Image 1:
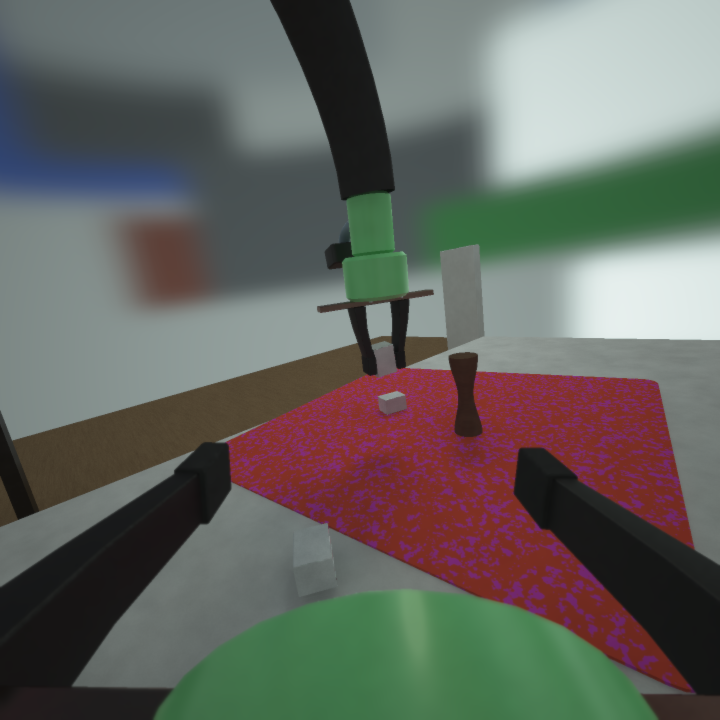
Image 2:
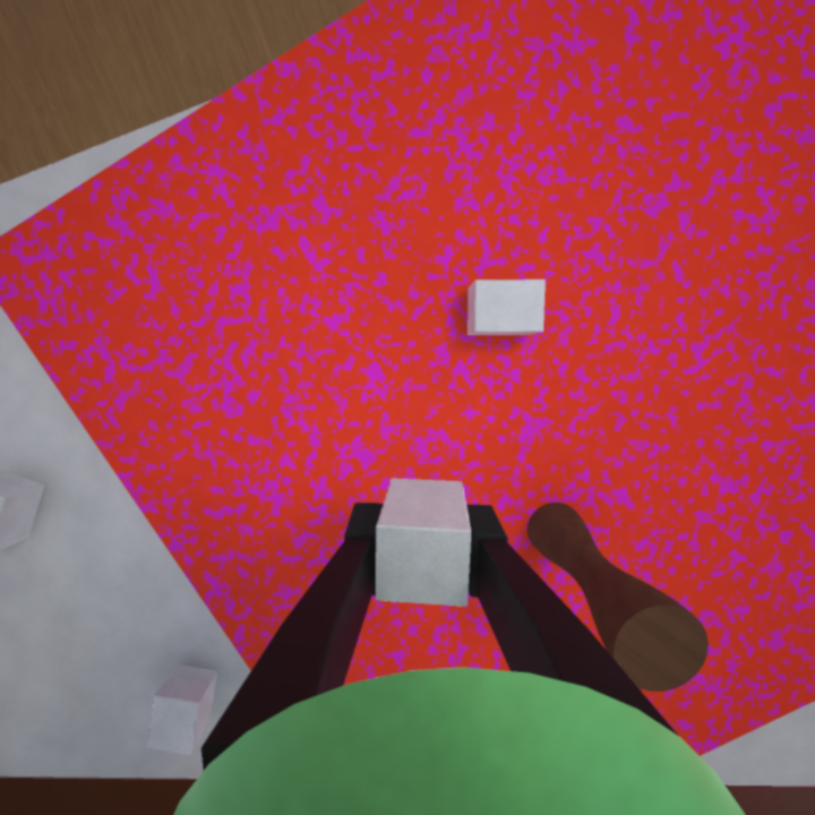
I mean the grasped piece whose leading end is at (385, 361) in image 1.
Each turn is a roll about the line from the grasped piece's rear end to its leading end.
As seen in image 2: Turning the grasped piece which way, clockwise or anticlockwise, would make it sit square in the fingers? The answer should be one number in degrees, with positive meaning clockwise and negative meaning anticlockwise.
-4
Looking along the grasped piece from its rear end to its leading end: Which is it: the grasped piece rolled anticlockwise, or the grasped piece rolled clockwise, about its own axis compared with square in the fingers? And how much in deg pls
Clockwise, 4 deg
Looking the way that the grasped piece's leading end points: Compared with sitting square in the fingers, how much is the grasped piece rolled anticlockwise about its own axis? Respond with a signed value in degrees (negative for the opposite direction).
-4
